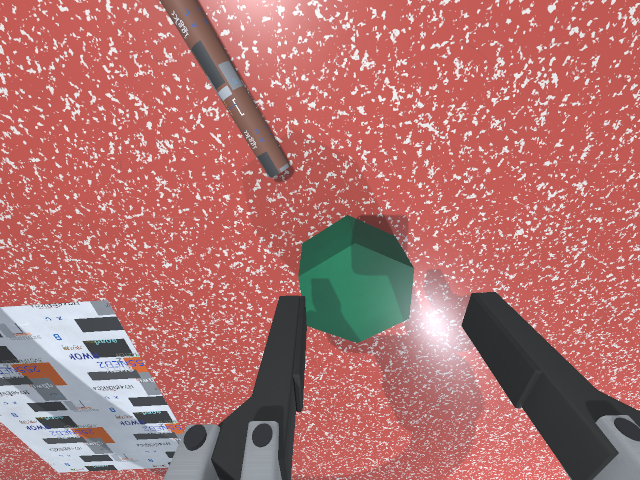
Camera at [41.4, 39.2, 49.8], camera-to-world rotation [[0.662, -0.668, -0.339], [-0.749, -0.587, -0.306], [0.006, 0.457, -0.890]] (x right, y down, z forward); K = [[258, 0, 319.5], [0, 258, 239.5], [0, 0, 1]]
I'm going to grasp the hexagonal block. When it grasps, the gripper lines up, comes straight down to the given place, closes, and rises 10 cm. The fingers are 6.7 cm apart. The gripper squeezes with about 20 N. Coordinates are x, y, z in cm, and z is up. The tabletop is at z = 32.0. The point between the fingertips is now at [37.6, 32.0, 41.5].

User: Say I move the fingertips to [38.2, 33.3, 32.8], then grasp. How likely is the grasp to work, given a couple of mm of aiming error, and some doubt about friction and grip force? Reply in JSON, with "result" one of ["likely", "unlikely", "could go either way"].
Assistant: {"result": "unlikely"}
